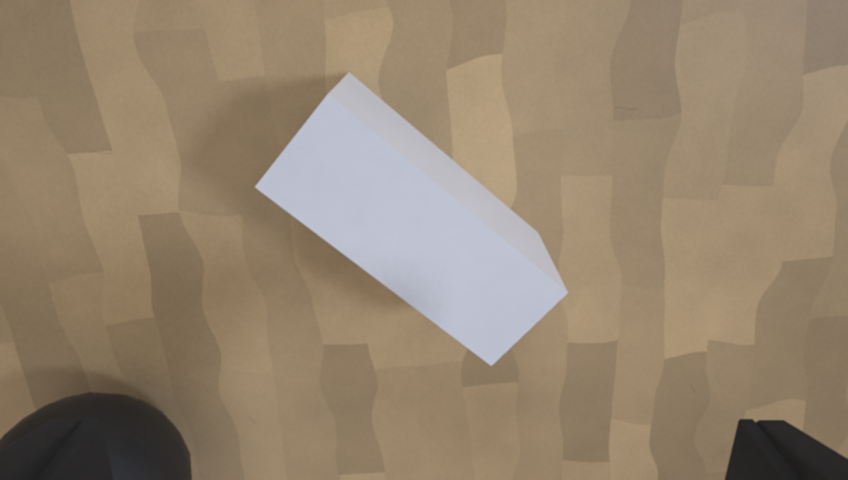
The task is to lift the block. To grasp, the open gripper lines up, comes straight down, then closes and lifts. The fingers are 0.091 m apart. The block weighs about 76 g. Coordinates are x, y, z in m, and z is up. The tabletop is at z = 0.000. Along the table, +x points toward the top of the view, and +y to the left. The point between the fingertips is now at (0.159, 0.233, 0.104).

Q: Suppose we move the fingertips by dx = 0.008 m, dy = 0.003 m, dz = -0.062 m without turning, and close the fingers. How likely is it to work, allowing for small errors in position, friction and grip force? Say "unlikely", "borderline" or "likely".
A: borderline

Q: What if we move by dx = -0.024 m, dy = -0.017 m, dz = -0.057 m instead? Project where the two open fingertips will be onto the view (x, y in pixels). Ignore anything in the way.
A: (307, 368) and (674, 369)

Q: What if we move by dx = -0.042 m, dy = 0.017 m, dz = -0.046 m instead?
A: (159, 459) and (537, 459)
